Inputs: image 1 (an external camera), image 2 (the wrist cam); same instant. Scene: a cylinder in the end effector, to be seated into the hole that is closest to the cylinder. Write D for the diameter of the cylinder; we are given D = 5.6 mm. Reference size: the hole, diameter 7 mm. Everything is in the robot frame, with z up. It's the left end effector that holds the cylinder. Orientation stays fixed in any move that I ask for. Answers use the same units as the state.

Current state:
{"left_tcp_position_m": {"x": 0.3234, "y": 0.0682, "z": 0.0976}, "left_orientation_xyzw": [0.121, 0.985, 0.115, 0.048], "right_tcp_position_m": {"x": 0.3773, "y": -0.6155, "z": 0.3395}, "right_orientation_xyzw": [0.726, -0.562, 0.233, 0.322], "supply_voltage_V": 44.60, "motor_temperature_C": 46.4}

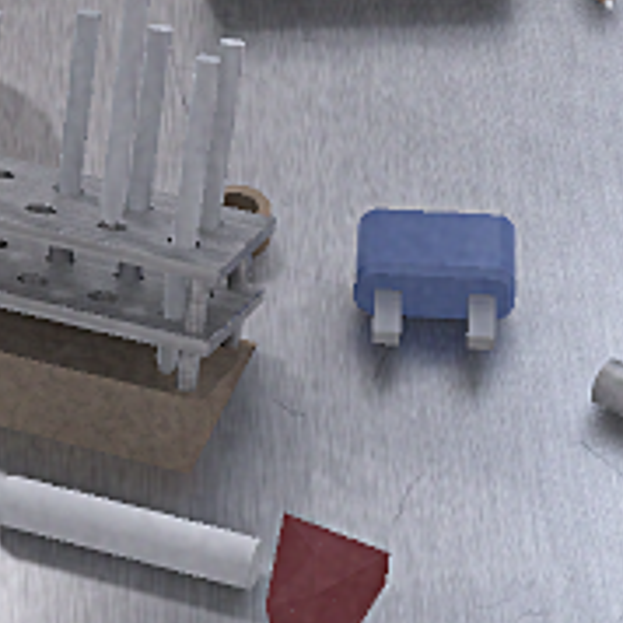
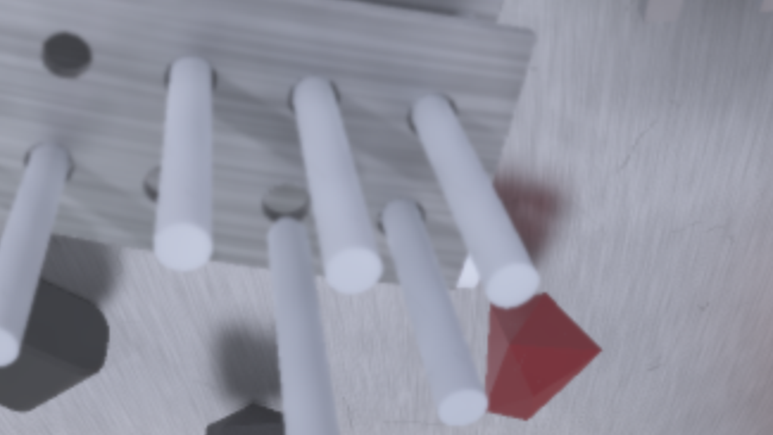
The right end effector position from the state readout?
{"x": 0.3773, "y": -0.6155, "z": 0.3395}
